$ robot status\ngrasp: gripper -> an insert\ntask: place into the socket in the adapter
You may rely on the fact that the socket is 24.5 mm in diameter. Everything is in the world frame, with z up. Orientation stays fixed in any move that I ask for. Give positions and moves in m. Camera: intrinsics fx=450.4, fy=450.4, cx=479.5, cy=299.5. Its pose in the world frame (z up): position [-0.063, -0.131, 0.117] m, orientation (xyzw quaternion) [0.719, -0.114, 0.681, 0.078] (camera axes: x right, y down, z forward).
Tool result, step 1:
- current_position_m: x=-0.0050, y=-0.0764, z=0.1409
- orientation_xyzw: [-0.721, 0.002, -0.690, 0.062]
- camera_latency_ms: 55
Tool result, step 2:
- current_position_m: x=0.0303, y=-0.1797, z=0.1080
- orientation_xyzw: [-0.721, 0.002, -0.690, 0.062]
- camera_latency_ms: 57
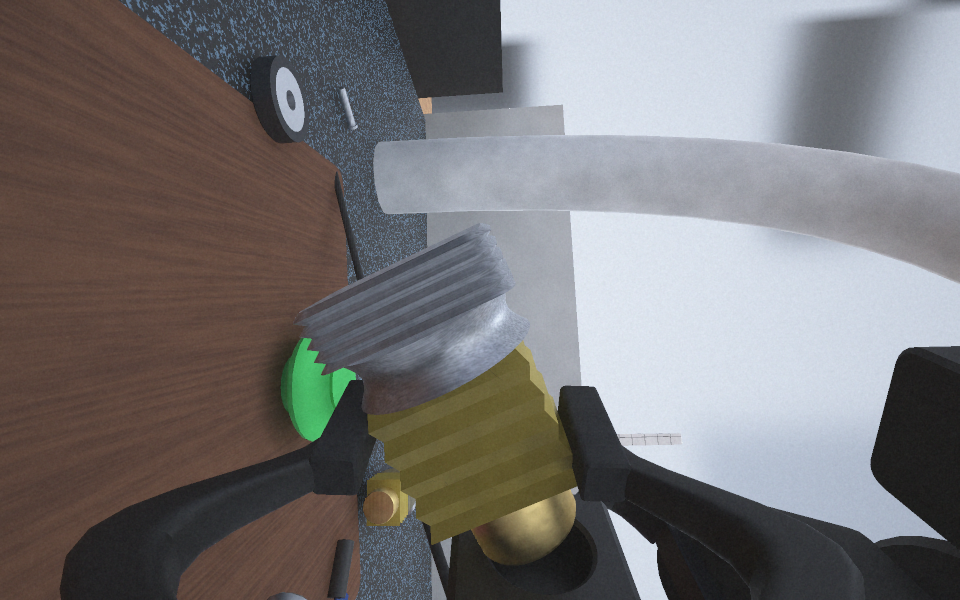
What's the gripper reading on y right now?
-0.1797 m

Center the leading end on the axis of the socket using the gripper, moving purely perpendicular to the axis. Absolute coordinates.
x=0.0304, y=-0.1800, z=0.1110
